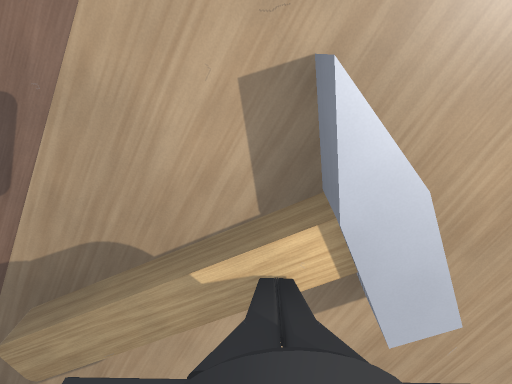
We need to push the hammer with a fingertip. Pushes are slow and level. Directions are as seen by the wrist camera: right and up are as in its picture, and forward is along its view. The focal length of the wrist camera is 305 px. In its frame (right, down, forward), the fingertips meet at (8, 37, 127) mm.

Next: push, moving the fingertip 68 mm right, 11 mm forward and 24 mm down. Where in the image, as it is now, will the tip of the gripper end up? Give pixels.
(424, 326)

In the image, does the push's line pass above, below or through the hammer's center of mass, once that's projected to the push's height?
Below it

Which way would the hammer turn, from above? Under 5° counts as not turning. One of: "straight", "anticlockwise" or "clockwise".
anticlockwise

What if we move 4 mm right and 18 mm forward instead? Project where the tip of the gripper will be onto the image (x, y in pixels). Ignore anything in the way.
(280, 270)
